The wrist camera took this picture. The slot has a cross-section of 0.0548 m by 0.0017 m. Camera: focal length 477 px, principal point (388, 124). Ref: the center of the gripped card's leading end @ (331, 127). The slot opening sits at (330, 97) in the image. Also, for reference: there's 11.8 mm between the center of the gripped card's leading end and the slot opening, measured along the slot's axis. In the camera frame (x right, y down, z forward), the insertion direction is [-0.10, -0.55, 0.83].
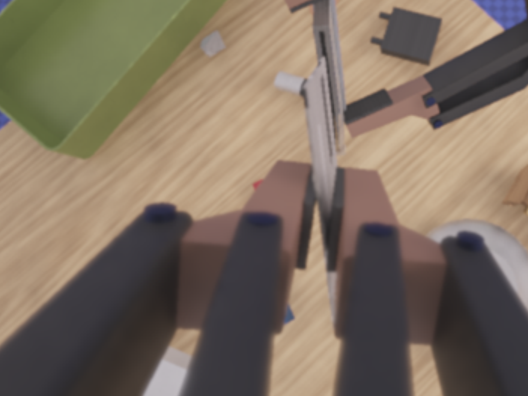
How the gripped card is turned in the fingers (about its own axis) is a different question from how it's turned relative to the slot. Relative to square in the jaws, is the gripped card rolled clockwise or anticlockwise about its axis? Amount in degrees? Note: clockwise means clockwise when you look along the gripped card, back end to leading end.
Anticlockwise, 13.0 degrees
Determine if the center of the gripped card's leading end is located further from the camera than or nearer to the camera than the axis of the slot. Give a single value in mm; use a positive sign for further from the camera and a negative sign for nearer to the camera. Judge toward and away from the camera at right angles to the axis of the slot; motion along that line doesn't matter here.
6.6
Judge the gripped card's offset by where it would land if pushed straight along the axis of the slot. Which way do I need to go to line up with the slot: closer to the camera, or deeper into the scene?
Closer to the camera.
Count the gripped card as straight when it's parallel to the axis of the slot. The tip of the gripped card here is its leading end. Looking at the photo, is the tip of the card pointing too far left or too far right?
It's pointing too far right.
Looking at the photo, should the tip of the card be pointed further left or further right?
It should be pointed further left.
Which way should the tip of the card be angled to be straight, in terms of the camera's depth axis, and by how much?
Toward the camera, 21.2°
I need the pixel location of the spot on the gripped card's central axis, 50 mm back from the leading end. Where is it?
(327, 165)
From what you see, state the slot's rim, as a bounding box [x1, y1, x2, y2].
[319, 33, 339, 151]
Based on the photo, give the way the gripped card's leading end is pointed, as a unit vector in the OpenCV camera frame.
[-0.09, -0.21, 0.97]
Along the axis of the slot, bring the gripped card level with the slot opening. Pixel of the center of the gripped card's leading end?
(331, 111)
